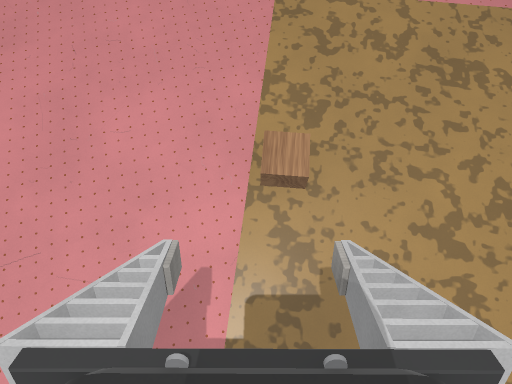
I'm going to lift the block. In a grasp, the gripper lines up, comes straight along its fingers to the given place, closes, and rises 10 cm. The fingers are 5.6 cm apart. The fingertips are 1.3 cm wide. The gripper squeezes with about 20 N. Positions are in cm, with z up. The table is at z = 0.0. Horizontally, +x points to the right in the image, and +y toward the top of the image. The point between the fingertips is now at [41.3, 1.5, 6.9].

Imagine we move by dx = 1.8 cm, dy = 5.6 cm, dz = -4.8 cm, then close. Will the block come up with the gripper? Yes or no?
No

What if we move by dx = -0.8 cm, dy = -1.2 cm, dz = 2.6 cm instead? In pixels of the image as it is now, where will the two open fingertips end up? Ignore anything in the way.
[130, 274] and [327, 274]

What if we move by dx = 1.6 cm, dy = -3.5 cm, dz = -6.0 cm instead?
[232, 350] and [346, 350]
